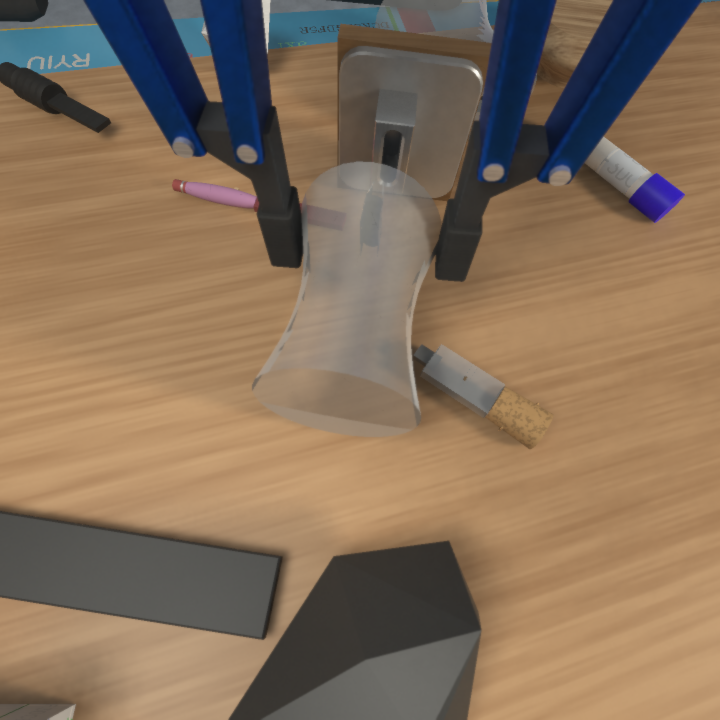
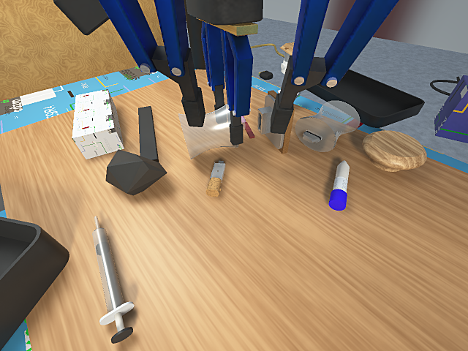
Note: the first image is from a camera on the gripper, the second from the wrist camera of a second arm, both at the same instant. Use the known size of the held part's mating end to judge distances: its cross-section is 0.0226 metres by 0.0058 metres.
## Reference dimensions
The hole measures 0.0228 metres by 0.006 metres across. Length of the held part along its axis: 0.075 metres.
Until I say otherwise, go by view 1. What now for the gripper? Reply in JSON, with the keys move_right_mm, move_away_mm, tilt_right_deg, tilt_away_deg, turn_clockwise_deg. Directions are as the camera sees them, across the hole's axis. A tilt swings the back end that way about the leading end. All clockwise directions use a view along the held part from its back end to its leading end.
{"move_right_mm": 2.9, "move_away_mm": 1.3, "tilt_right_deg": 3, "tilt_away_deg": -2, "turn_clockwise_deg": 3}
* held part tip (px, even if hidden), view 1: [377, 196]
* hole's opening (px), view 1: [390, 160]
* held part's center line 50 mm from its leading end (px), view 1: [352, 328]
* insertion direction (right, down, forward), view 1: [0.10, -0.90, 0.43]
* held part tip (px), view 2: [244, 123]
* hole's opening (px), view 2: [259, 122]
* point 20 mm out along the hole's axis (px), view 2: [244, 125]
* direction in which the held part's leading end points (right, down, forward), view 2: [0.95, -0.26, 0.19]
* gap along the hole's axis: 18.9 mm
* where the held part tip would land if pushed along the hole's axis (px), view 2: [258, 120]
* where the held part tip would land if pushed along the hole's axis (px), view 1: [382, 156]
